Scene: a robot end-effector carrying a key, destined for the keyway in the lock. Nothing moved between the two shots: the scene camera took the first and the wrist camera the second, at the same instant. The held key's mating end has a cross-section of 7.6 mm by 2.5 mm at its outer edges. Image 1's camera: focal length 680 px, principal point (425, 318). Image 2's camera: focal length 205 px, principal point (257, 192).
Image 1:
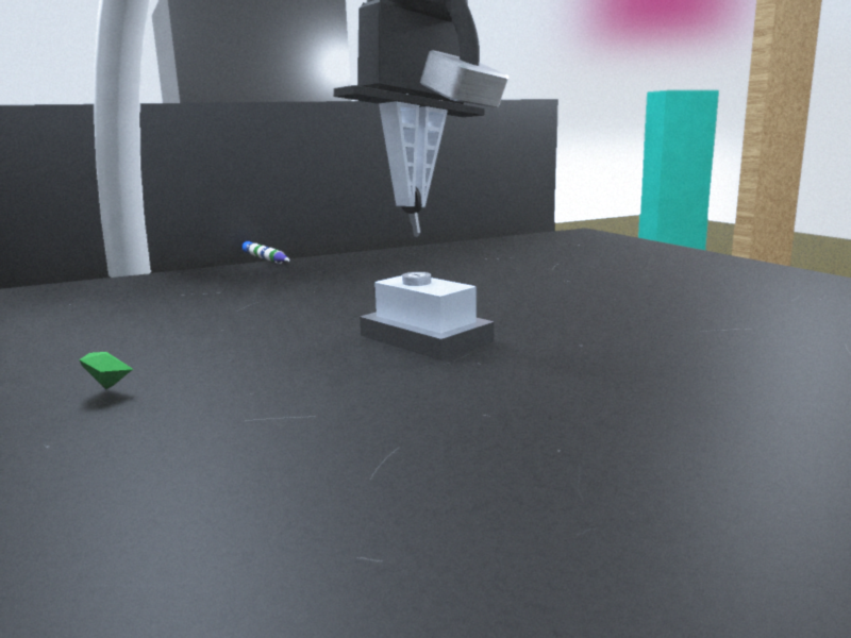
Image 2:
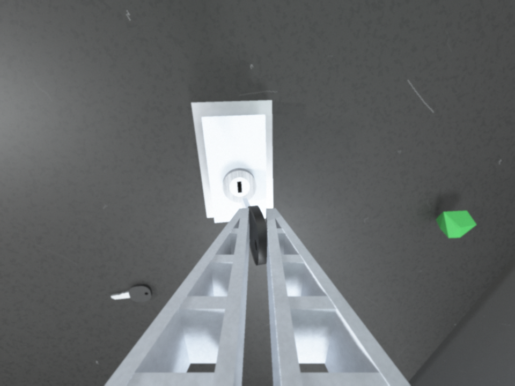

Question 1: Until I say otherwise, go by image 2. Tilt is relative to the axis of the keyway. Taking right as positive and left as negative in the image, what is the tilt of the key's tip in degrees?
-6.4°
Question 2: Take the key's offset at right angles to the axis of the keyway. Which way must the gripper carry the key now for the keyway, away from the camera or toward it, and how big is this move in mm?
Away from the camera, 2.4 mm.
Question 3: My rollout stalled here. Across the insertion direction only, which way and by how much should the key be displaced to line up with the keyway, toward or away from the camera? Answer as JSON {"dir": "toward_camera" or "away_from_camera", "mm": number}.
{"dir": "away_from_camera", "mm": 2.4}
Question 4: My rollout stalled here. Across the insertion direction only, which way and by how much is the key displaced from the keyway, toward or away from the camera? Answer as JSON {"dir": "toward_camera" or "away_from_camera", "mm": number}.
{"dir": "toward_camera", "mm": 2.4}
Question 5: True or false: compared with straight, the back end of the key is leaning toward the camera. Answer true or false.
false
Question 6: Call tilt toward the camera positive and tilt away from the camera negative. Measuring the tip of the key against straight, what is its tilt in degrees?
+4.2°
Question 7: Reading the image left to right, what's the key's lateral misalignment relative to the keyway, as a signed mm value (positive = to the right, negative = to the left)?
+1.3 mm
